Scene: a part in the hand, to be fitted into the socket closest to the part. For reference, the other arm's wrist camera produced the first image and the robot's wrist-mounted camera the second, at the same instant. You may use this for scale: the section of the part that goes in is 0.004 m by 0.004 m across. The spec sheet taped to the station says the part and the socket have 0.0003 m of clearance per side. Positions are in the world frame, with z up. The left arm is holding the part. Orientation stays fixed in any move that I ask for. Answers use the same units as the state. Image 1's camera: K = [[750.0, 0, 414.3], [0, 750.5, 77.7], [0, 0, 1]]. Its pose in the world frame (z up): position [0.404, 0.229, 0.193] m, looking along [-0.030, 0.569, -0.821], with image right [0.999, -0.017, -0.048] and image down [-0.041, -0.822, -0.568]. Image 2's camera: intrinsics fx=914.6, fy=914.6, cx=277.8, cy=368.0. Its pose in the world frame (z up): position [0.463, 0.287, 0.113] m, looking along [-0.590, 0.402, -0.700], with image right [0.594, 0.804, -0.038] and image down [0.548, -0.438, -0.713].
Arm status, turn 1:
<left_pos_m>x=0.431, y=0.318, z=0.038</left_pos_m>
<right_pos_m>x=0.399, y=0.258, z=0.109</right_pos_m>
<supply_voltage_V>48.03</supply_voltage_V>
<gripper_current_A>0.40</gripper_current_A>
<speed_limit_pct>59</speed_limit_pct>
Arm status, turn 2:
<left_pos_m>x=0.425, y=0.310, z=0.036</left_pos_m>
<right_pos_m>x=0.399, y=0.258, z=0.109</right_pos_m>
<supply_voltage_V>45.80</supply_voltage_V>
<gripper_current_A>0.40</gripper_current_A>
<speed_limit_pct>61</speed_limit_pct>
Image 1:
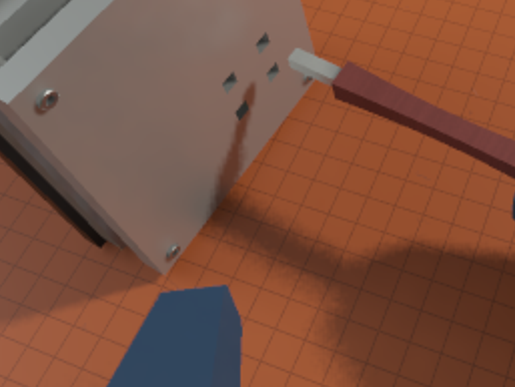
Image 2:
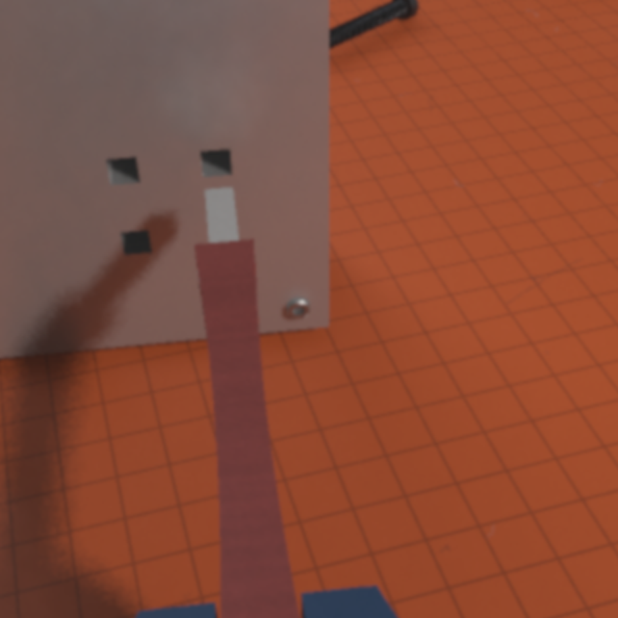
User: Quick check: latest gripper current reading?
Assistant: 0.40 A
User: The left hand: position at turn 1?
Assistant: x=0.431, y=0.318, z=0.038
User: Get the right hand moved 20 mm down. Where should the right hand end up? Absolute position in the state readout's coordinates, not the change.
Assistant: x=0.399, y=0.258, z=0.089
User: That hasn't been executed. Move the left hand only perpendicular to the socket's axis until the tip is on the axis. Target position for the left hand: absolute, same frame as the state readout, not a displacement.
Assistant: x=0.425, y=0.310, z=0.036
